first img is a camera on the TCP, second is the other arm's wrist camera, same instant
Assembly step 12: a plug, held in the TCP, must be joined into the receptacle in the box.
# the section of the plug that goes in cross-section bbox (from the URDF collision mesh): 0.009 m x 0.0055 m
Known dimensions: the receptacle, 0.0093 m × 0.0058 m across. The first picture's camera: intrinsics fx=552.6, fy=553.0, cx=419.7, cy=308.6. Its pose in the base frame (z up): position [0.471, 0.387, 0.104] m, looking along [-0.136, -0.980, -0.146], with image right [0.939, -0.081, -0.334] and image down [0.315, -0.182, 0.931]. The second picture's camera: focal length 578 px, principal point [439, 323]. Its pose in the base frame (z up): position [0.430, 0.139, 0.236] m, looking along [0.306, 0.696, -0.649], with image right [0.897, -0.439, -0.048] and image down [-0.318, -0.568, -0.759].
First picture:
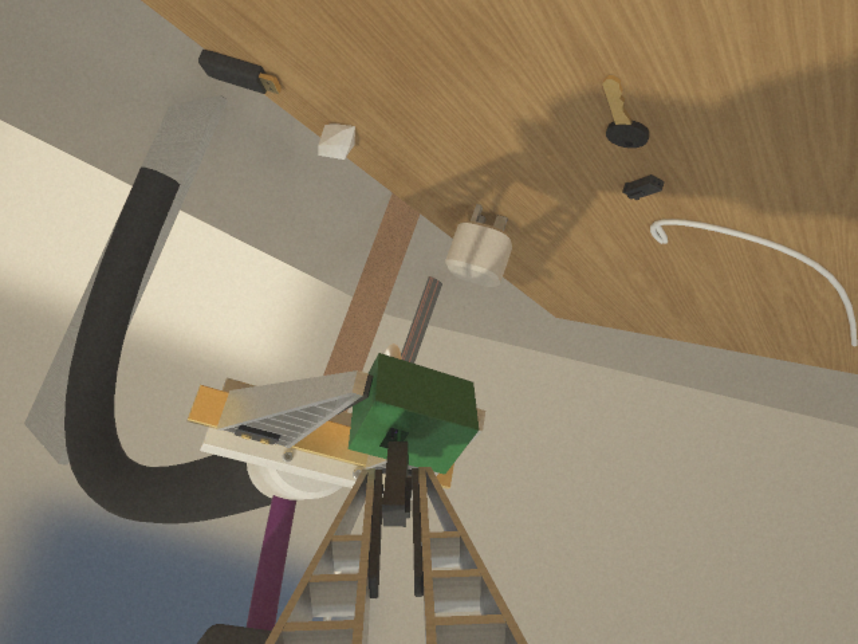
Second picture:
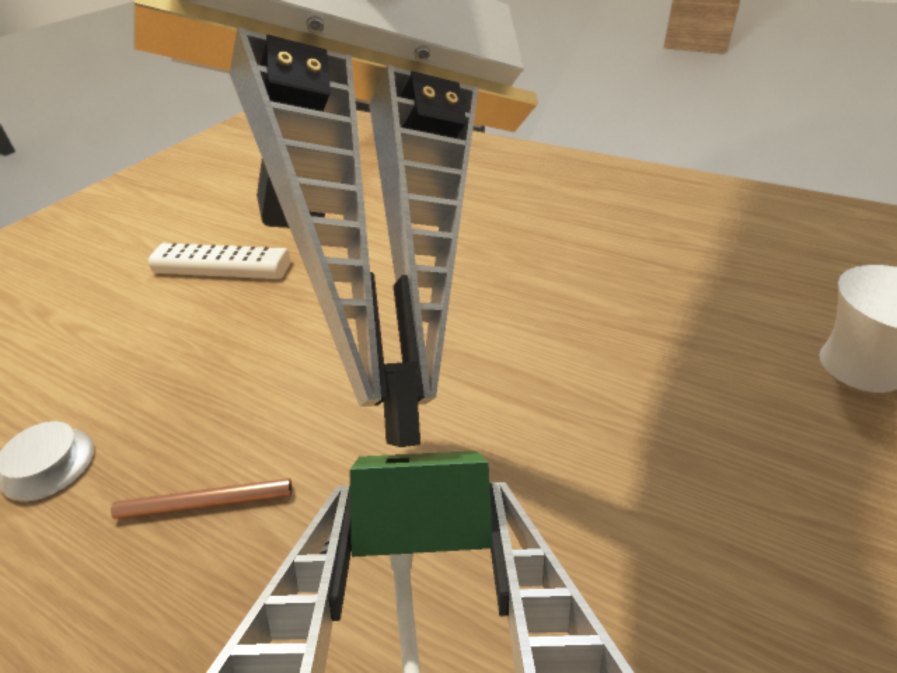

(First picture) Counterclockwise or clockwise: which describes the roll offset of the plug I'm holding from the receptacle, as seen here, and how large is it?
Counterclockwise, 24°.

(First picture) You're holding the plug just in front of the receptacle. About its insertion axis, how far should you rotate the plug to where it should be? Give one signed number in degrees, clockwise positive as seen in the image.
+24°

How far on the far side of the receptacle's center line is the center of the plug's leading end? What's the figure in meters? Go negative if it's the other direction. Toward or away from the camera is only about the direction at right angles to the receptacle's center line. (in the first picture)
0.0002

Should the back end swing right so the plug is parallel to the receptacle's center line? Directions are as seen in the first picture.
yes

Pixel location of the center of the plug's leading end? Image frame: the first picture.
[398, 450]

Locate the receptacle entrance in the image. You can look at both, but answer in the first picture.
[394, 439]

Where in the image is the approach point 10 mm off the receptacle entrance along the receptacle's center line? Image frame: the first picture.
[392, 468]

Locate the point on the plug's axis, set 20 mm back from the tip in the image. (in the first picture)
[393, 515]

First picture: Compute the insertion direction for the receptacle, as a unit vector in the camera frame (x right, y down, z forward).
[-0.01, -0.62, 0.79]

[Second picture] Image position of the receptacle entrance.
[397, 460]

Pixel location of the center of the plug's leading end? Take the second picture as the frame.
[403, 444]

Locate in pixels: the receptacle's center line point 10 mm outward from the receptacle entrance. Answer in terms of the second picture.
[396, 419]

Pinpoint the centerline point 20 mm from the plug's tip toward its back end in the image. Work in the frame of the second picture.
[397, 363]

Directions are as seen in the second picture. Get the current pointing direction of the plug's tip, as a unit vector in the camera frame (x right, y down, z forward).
[0.07, 1.00, -0.06]

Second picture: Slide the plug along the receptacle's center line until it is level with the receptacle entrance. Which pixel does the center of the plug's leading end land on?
[403, 460]

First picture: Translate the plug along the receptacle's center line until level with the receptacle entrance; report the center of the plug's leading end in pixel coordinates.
[399, 440]

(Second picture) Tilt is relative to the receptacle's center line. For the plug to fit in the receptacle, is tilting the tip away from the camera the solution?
No

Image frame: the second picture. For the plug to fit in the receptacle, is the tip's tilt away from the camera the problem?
Yes
